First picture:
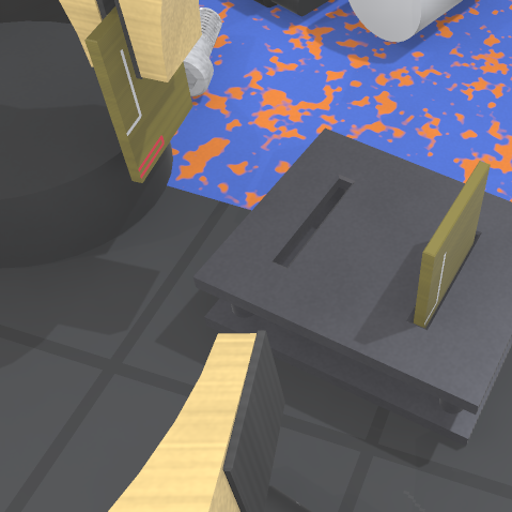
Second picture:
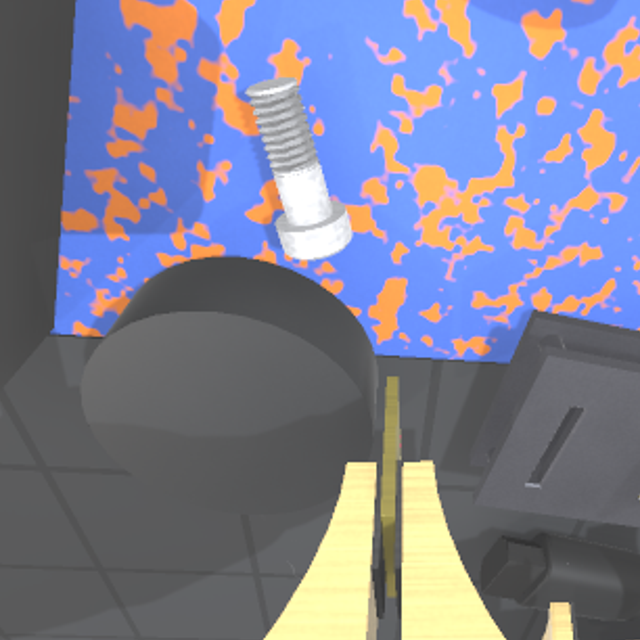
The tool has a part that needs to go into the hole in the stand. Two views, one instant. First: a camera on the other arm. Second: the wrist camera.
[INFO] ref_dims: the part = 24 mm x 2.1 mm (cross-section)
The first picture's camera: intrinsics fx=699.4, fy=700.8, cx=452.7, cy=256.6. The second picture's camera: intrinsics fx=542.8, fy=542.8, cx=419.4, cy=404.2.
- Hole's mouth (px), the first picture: (314, 218)
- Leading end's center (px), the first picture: (164, 142)
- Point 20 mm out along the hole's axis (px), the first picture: (310, 141)
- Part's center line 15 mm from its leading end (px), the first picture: (148, 82)
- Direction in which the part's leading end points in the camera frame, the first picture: [-0.12, 0.62, 0.77]
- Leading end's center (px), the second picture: (394, 421)
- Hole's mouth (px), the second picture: (554, 449)
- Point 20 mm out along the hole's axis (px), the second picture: (575, 526)
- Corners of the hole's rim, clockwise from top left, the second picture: (571, 408), (585, 410), (539, 486), (527, 484)
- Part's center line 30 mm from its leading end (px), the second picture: (391, 549)
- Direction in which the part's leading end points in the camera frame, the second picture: [-0.02, -0.67, 0.74]
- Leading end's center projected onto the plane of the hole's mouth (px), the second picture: (394, 417)
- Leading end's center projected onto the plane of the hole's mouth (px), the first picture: (165, 147)
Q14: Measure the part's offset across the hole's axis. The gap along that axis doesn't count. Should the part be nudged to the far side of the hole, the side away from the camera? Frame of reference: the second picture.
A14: Yes
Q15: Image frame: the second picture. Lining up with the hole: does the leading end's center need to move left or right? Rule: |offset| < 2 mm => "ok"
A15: Right
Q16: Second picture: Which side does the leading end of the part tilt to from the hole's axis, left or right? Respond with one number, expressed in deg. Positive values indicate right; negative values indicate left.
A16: 0
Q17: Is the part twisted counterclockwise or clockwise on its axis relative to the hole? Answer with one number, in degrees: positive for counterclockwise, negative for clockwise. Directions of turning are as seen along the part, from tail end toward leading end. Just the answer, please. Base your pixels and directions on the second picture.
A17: 14
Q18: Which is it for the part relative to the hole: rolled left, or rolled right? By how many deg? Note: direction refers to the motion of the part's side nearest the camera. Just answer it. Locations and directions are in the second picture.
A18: Left, 14 degrees
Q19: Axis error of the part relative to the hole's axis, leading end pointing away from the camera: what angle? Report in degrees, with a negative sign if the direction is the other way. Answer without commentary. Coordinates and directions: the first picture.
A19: 0
